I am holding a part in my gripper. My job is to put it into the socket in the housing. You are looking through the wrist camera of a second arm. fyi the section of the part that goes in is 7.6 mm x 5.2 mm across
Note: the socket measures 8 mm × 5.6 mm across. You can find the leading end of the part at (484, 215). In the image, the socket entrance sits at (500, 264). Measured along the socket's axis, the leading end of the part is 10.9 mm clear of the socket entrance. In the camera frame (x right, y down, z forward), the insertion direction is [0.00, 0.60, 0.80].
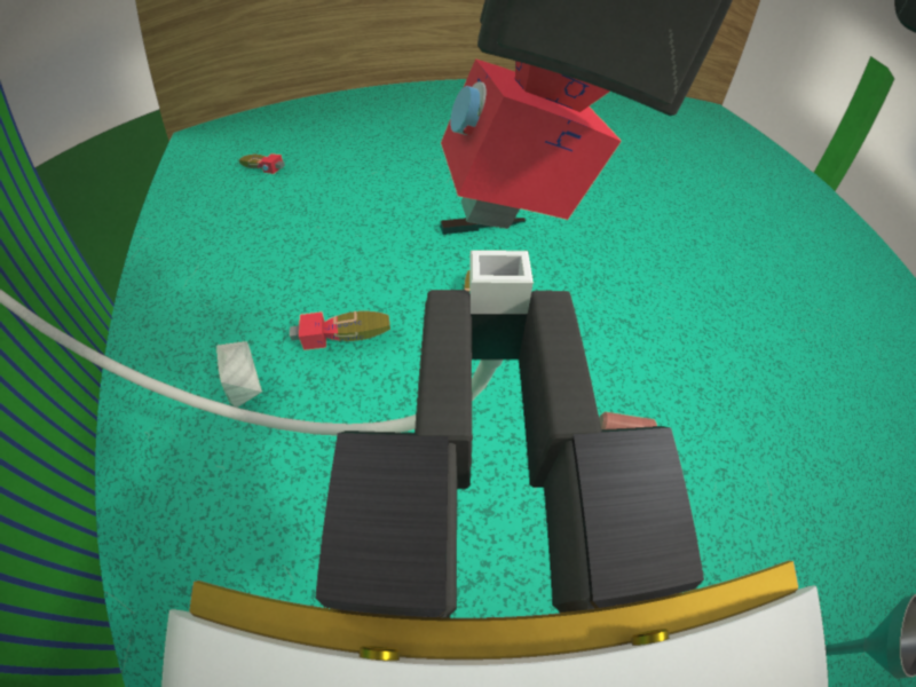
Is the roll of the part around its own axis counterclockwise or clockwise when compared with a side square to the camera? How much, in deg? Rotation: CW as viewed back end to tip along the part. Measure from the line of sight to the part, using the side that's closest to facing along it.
counterclockwise, 29.3 degrees
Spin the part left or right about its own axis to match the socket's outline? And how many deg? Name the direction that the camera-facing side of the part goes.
left, 12.1 degrees
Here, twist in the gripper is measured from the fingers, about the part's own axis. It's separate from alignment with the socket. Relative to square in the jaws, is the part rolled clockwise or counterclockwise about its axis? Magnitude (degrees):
counterclockwise, 14.6 degrees
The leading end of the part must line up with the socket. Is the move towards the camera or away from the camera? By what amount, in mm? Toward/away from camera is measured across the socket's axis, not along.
away, 0.3 mm
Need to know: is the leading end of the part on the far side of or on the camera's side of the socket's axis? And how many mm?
camera's side, 0.3 mm
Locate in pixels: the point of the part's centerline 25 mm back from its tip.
(554, 83)
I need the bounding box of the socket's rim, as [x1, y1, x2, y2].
[478, 254, 523, 275]
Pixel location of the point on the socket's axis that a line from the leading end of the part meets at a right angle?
(504, 216)
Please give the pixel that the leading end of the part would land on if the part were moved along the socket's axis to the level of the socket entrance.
(482, 264)
